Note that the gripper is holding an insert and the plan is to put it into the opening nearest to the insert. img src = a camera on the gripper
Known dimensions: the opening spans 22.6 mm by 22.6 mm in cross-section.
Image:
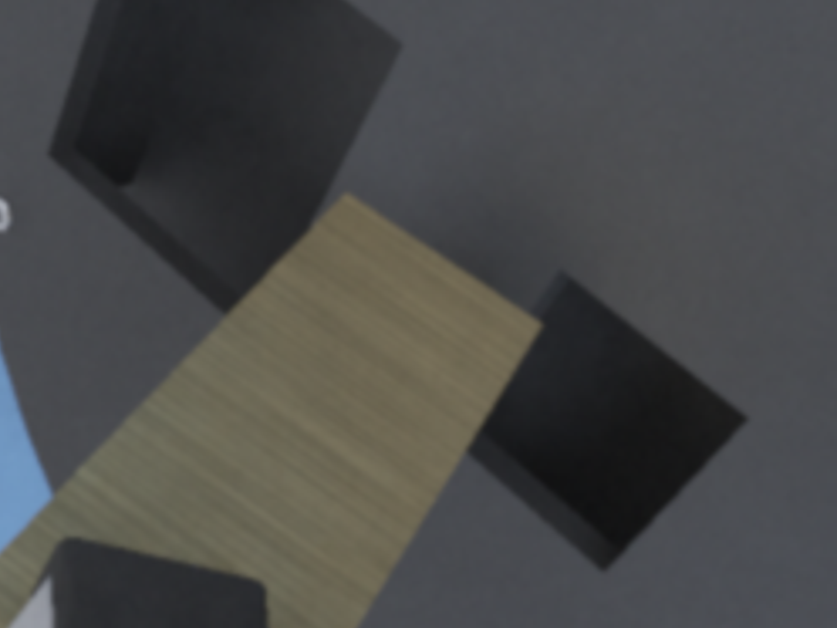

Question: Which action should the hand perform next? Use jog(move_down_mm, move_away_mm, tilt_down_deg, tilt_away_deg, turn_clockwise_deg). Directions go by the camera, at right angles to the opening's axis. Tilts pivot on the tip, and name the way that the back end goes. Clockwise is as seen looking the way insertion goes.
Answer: jog(17.4, -8.3, -15, 5, -3)
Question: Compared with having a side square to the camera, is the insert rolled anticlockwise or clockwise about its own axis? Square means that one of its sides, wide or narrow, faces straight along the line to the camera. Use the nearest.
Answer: anticlockwise
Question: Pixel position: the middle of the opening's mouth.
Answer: [583, 426]
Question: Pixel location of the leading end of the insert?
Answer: [386, 339]
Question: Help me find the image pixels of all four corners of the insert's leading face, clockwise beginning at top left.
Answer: [351, 199], [533, 322], [418, 465], [258, 354]
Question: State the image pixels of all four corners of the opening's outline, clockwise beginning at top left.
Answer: [560, 268], [749, 418], [604, 573], [444, 433]
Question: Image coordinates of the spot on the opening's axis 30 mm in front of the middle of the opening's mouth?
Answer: [421, 532]
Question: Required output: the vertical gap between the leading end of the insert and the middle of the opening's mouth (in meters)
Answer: 0.0098
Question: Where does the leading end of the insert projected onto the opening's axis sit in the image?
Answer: [535, 457]
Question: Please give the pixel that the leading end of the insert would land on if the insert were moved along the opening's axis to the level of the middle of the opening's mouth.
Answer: [438, 314]
